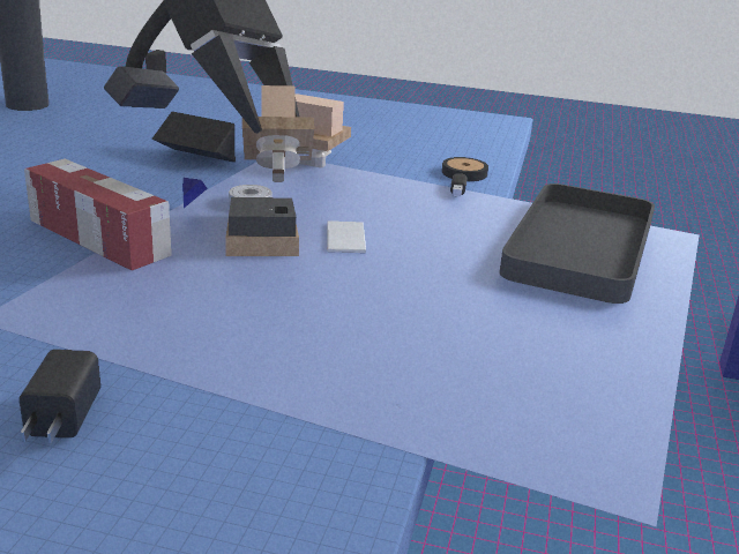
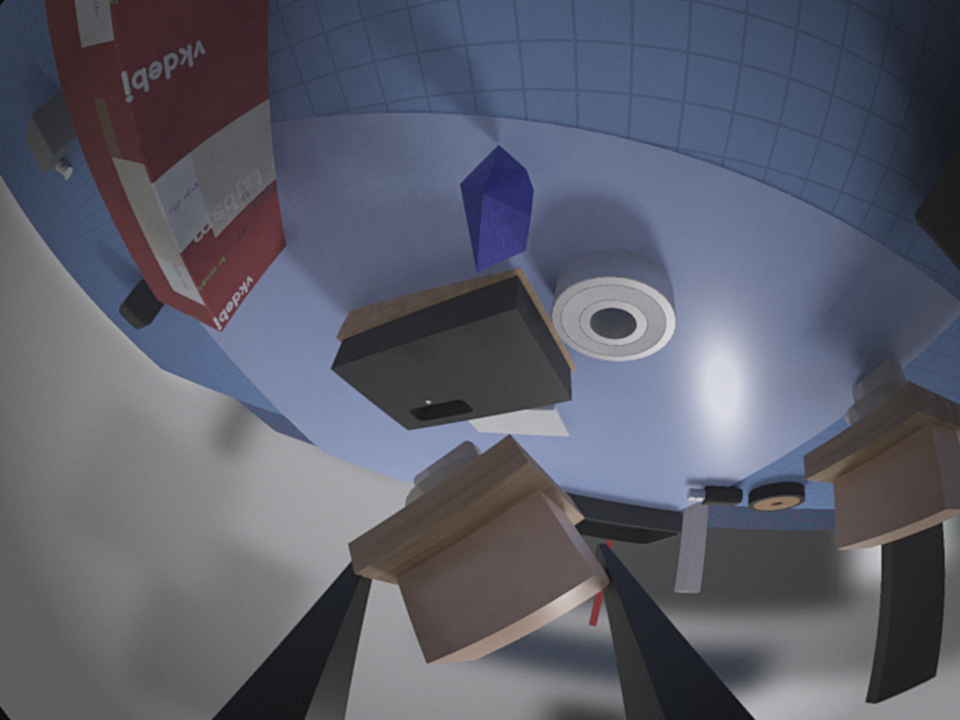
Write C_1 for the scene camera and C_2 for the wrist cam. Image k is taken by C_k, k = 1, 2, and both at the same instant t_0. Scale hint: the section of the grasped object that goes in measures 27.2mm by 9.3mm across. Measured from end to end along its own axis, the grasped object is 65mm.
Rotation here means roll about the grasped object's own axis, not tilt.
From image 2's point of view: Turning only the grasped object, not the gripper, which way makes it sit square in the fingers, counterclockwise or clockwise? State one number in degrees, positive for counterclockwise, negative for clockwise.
-29.9
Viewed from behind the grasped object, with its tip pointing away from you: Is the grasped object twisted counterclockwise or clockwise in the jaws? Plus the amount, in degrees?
29.9° counterclockwise
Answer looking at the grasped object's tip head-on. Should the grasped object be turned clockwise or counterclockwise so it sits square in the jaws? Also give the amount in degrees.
29.9° counterclockwise
